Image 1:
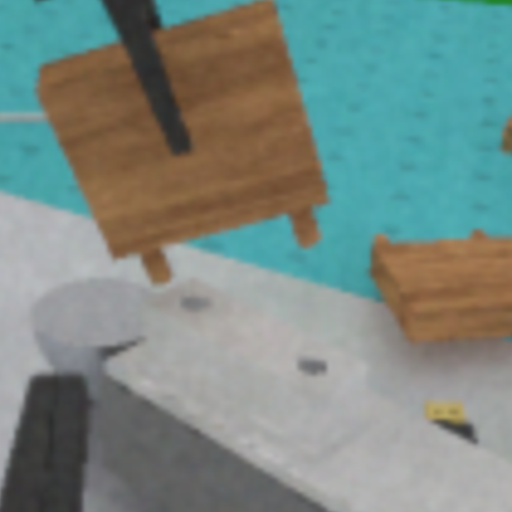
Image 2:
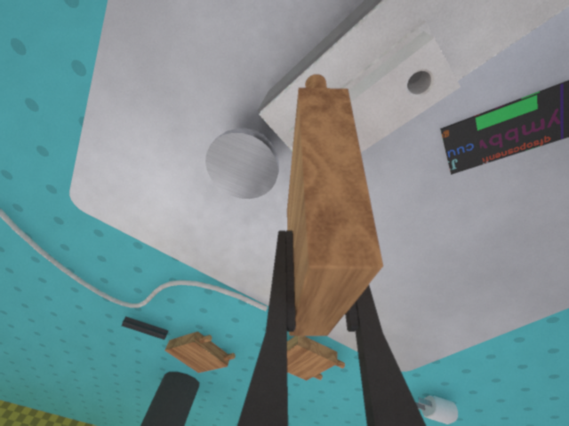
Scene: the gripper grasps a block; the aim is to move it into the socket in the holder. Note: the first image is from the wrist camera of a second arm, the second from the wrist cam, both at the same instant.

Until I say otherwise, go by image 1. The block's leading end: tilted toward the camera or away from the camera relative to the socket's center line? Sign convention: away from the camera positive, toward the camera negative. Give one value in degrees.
+10
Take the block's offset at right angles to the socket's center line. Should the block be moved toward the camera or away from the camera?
toward the camera
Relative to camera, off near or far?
Far
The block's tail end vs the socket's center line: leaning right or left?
Left
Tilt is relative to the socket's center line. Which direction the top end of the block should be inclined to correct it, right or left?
It should be inclined to the right.
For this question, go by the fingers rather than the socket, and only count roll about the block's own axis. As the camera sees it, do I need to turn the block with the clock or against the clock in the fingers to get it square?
against
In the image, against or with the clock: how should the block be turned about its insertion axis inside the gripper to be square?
against the clock
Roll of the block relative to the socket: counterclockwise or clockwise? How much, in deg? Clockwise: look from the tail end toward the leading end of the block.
Counterclockwise, 45 degrees
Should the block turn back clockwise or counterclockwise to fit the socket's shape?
clockwise
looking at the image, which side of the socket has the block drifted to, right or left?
left
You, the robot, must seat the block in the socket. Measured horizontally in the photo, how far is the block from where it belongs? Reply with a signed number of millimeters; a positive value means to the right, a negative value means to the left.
-5 mm
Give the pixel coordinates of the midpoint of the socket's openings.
[250, 331]
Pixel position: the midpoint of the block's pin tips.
[235, 260]
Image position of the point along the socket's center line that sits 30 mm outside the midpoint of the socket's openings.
[255, 227]
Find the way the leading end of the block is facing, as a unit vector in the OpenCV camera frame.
[0.27, 0.71, 0.64]
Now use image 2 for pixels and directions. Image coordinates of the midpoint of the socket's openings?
[367, 120]
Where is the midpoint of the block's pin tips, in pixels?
[308, 133]
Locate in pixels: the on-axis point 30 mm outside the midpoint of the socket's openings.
[375, 156]
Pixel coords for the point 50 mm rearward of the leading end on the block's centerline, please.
[317, 254]
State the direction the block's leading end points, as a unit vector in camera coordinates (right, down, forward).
[0.00, -0.85, 0.53]
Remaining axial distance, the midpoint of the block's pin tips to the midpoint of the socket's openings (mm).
9 mm
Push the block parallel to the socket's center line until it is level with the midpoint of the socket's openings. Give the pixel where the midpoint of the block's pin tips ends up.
[309, 124]
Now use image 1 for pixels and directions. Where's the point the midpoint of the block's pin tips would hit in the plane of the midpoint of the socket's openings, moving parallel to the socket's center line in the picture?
[234, 289]
